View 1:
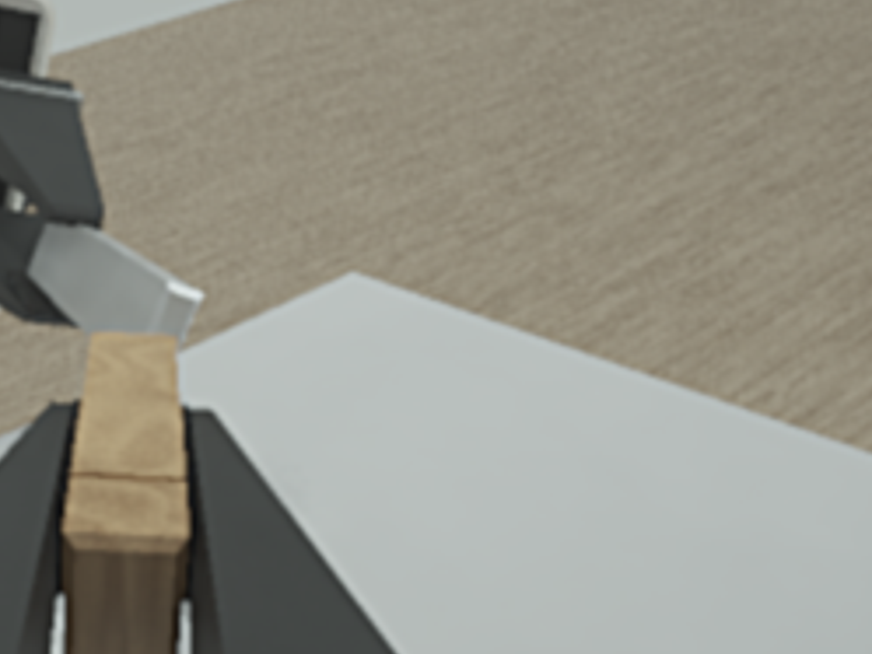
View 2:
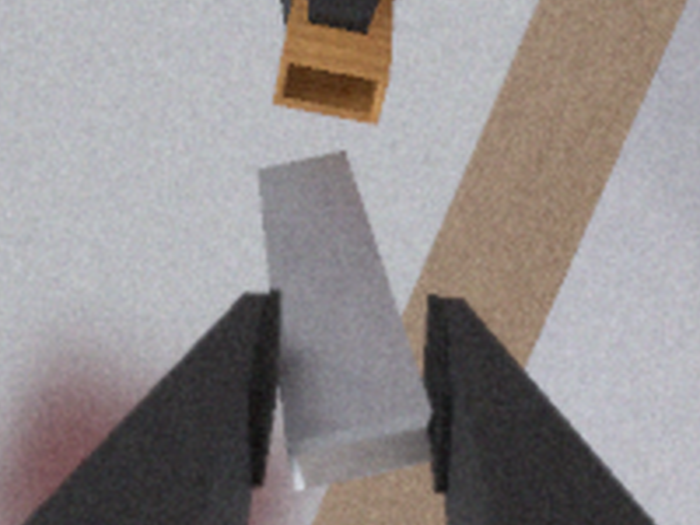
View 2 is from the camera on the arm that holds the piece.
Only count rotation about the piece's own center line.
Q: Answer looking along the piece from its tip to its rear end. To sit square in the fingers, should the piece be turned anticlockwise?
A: yes
